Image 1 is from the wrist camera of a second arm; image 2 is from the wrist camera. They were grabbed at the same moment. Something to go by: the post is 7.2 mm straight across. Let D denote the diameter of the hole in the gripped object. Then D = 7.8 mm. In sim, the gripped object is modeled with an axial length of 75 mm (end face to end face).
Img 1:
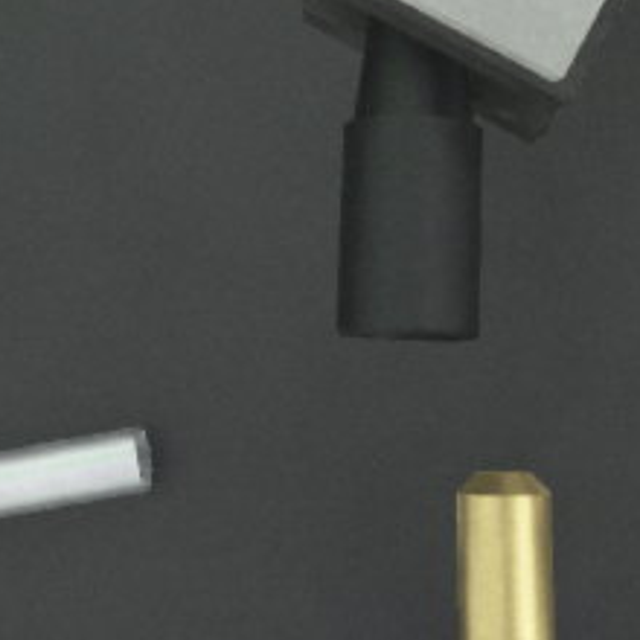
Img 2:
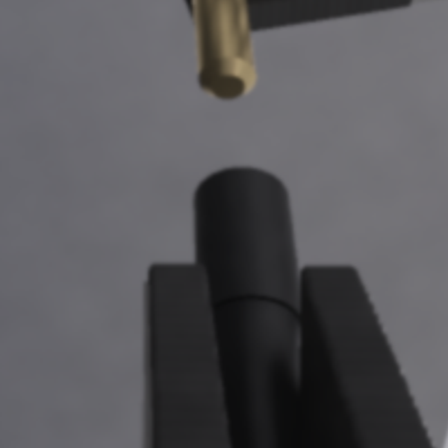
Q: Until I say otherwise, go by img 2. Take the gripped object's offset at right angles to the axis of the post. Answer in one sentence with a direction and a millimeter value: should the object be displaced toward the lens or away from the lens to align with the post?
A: It should be displaced 7 mm toward the lens.

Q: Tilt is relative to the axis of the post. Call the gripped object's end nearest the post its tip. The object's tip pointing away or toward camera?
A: away

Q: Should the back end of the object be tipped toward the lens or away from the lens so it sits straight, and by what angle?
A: Away from the lens, 2°
